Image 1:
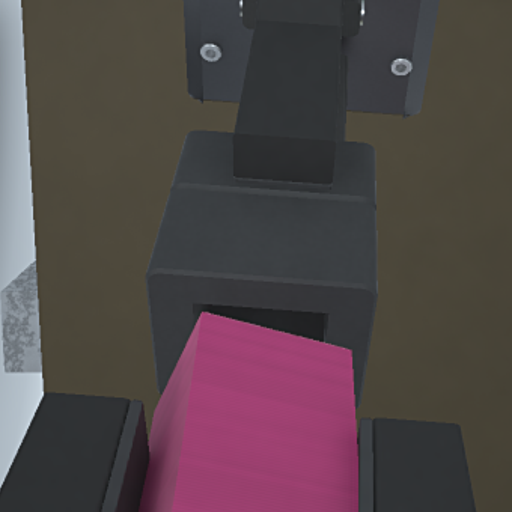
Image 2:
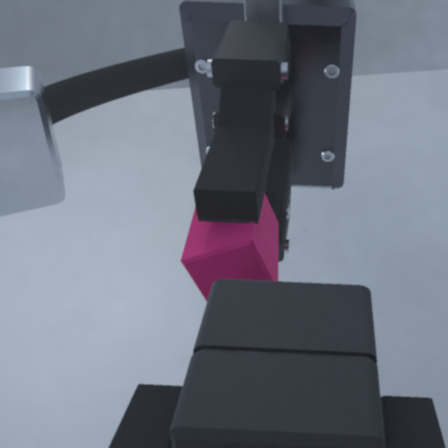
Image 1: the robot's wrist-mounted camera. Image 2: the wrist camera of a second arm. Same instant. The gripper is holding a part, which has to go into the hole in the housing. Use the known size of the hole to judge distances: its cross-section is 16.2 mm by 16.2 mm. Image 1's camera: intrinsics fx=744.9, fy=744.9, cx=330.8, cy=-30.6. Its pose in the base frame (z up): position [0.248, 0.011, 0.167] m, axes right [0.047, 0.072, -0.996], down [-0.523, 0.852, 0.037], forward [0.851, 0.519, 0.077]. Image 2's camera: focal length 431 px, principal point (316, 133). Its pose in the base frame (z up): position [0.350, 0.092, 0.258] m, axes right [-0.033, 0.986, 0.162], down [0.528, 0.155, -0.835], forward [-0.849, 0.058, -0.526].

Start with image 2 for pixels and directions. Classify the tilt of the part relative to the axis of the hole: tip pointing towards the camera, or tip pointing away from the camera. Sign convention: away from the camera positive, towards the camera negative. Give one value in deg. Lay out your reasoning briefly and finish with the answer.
Tip at (230, 278)
10 mm back along its center line: (235, 245)
If it were straight, that would be at (239, 243)
The difference has a component of 2.4 px away from the camera
At about 3.1 px/mm, that's 2.4 / 3.1 = 0.8 mm
Its back end leans asin(0.8 / 10) = 5° that way, so its tip points towards the camera
So: -5
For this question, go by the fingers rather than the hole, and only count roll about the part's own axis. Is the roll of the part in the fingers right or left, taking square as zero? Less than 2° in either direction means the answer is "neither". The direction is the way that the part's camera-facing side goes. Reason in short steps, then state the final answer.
Across its tip, its midline runs from (198, 287) to (263, 269)
Square in the fingers, that would run from (195, 279) to (265, 277)
So it's rolled about 19° left
So: left
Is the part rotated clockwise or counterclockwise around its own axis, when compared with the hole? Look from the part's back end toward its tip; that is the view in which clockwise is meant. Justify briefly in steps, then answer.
Across its tip, its midline runs from (198, 287) to (263, 269)
Matched to the hole, that would run from (195, 279) to (265, 277)
So it's rolled about 19° clockwise
So: clockwise
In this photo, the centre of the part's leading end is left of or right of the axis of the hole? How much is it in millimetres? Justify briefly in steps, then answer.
Tip at (230, 278), hole at (291, 329)
Gap along the axis ≈ 11.3 mm
Pushed straight in, it lands at (218, 327)
Its miss has a component of 72.5 px left
Scale that way ≈ 5.39 px/mm
Offset = 72.5 / 5.39 = 13.5 mm
So: 13.5 mm left
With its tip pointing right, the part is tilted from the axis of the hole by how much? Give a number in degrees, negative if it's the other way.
5
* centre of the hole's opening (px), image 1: (259, 348)
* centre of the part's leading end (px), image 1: (251, 376)
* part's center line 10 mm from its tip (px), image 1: (243, 479)
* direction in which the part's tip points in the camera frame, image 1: [-0.03, -0.43, 0.90]
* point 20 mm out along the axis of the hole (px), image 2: (298, 248)
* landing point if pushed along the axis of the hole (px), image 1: (264, 278)
